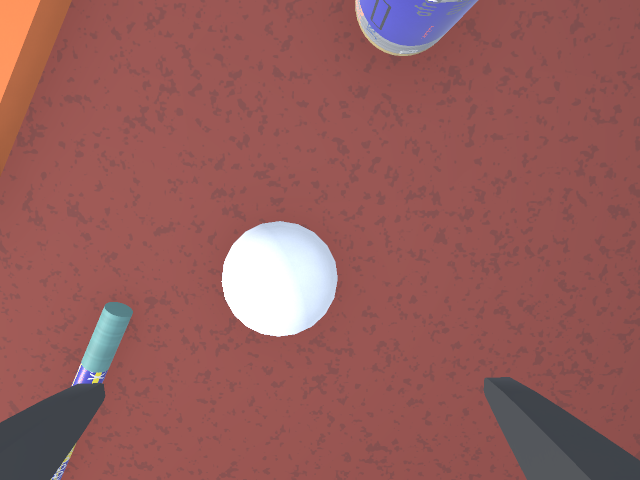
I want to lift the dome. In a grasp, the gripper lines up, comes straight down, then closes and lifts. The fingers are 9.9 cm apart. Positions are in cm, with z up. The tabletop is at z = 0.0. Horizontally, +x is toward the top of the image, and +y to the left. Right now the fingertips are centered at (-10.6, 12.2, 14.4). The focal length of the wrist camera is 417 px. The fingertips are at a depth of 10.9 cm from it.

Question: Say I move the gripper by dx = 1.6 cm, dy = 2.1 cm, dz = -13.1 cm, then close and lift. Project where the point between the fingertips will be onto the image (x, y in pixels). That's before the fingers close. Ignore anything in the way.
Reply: (272, 234)

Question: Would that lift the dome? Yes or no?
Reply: No

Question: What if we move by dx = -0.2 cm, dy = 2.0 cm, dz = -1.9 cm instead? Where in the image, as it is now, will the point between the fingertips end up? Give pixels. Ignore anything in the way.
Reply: (230, 357)

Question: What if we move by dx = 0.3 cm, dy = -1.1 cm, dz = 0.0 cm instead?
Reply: (334, 376)

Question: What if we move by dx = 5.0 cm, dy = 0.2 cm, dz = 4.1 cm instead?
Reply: (250, 222)

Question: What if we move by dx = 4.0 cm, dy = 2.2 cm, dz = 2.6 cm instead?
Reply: (154, 263)

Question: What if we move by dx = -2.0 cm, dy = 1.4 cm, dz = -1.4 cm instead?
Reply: (250, 421)

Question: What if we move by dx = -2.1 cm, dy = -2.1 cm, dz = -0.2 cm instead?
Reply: (371, 453)

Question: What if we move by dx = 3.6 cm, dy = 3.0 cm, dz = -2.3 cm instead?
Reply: (197, 235)
